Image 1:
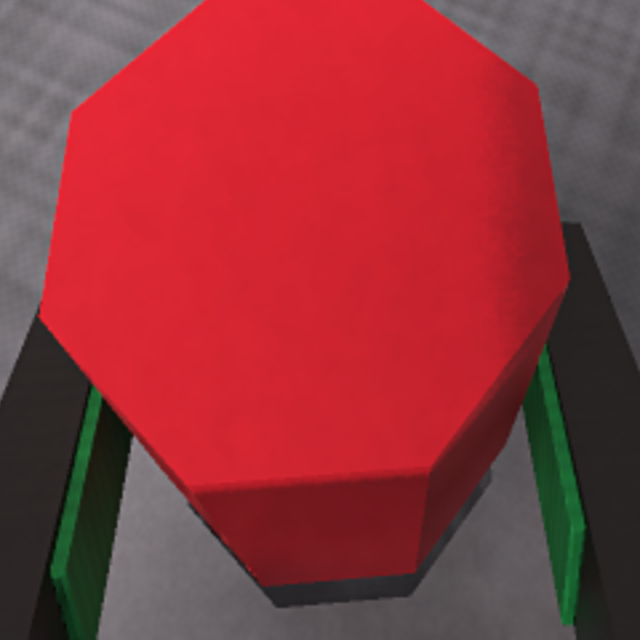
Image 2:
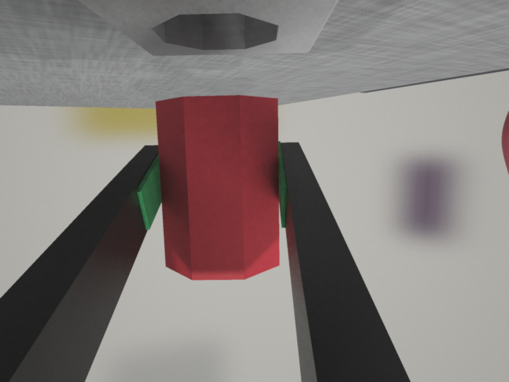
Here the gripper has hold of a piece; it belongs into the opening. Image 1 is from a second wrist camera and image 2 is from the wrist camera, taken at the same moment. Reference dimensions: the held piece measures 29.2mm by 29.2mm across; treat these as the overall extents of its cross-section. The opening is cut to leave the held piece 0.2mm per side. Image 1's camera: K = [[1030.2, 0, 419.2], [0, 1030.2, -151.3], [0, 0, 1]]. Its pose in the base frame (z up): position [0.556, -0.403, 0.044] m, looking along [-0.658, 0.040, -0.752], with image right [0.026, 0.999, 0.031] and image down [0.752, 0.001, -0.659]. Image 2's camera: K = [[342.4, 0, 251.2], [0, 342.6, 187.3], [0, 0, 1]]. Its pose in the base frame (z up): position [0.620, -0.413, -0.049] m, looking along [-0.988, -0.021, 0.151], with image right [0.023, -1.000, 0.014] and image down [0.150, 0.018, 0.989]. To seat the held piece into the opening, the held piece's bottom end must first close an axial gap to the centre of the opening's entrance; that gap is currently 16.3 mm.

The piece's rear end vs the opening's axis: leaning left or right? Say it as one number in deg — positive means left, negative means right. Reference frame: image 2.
0
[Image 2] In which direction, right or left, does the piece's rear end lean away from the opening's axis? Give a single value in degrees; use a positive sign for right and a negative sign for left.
0
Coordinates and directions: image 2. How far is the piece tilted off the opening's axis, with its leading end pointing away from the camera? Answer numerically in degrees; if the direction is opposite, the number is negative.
0
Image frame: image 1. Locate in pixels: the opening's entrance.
[340, 422]
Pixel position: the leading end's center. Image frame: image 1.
[335, 380]
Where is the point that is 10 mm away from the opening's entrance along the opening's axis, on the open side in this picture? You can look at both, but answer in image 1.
[337, 396]
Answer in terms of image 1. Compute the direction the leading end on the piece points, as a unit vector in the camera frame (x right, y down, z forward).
[-0.02, 0.66, 0.75]
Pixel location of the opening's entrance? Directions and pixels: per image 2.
[217, 34]
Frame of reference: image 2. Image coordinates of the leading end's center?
[219, 102]
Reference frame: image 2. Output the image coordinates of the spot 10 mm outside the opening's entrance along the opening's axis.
[218, 76]
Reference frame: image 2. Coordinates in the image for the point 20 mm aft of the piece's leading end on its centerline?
[222, 180]
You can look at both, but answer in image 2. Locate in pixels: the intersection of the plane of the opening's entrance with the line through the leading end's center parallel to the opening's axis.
[217, 34]
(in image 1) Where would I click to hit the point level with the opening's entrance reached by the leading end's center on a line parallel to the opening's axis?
[340, 424]
